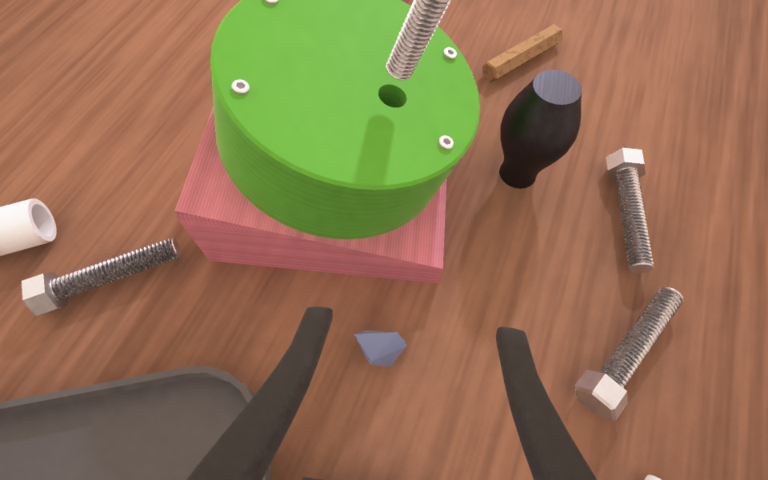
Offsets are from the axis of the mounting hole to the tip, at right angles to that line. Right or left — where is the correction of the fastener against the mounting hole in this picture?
Right
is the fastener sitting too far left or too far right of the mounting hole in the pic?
too far left
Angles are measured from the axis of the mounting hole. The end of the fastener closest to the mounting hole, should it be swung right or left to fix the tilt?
It should be swung right.
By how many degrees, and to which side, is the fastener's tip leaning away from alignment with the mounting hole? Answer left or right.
3 degrees, left
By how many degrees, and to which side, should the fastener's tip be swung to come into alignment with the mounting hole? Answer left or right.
3 degrees, right
